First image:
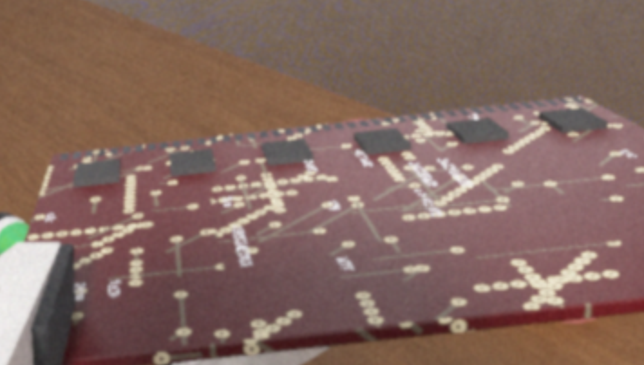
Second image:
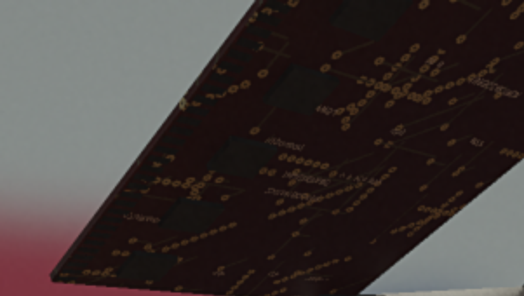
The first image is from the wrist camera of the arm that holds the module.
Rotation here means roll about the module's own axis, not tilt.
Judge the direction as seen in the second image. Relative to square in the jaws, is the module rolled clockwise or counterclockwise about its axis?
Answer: Clockwise
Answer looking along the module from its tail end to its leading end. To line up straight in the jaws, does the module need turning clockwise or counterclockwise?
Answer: Clockwise
